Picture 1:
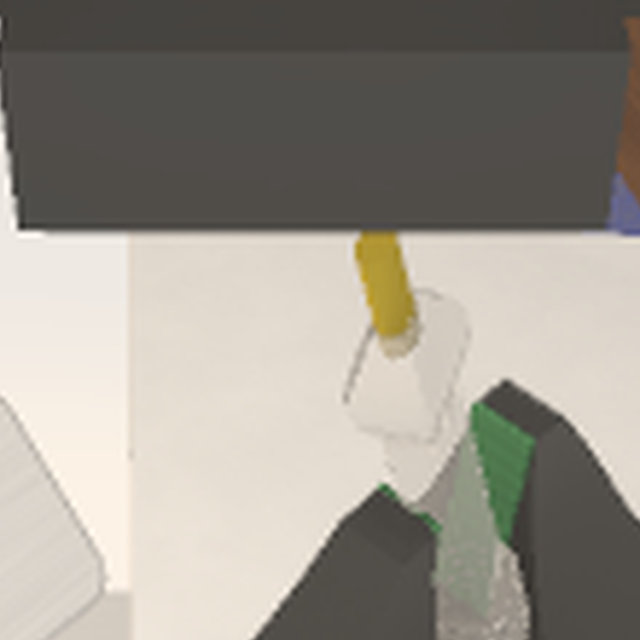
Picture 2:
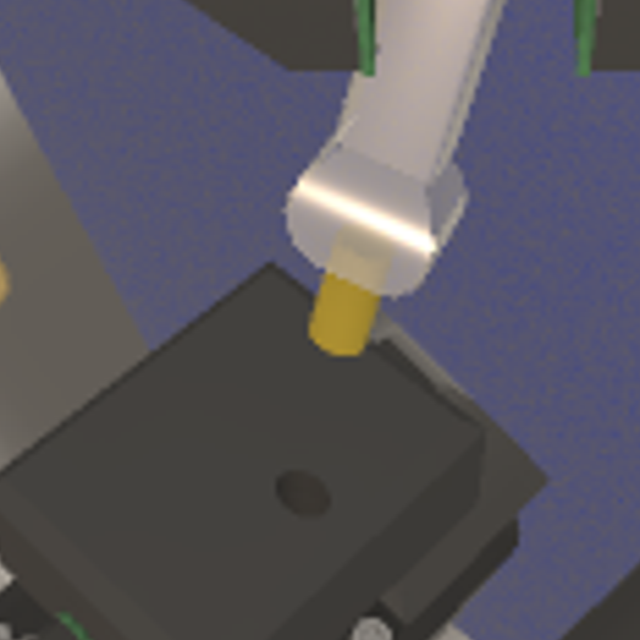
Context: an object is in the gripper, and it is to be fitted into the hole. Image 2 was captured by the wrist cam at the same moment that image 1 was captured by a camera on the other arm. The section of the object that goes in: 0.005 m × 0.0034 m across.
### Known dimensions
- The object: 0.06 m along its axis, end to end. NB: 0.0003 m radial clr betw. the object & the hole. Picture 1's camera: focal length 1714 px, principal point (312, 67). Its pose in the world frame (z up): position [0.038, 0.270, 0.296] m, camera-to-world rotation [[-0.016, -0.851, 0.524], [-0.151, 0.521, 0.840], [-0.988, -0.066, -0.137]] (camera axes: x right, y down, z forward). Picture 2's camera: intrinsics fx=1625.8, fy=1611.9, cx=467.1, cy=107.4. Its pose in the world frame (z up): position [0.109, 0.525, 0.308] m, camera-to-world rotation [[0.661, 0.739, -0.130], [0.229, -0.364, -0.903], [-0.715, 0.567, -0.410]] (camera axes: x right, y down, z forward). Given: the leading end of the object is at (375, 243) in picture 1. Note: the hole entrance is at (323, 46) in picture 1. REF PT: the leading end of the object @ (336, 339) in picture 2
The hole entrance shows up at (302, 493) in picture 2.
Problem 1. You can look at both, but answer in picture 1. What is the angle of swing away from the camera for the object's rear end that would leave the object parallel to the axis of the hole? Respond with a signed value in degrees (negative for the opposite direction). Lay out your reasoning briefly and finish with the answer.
Tip at (375, 243)
50 mm back along its center line: (467, 581)
If it were straight, that would be at (364, 617)
The difference has a component of 31.3 px further from the camera
At about 8.49 px/mm, that's 31.3 / 8.49 = 3.7 mm
Its rear end leans asin(3.7 / 50) = 4° that way, so its tip points nearer to the camera
Answer: -4

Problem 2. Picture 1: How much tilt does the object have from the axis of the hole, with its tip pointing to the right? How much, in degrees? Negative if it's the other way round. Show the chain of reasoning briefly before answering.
Tip at (375, 243)
50 mm back along its center line: (467, 581)
If it were straight, that would be at (364, 617)
The difference has a component of 104.0 px to the right
At about 10.13 px/mm, that's 104.0 / 10.13 = 10.3 mm
Its rear end leans asin(10.3 / 50) = 12° that way, so its tip points to the left
Answer: -12

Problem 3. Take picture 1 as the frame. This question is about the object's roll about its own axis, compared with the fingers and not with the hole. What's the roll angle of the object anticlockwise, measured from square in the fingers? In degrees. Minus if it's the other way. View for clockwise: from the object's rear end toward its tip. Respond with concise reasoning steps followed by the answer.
Across its tip, its midline runs from (355, 241) to (394, 245)
Square in the fingers, that would run from (359, 236) to (391, 250)
So it's rolled about 20° clockwise
Answer: -20
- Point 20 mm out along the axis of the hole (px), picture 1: (322, 244)
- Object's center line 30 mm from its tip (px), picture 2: (418, 68)
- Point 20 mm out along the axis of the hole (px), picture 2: (299, 369)
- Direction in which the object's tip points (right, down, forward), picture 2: [-0.25, 0.74, 0.62]
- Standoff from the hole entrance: 19.8 mm
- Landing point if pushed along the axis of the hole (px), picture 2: (335, 463)
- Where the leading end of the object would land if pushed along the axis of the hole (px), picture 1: (381, 46)
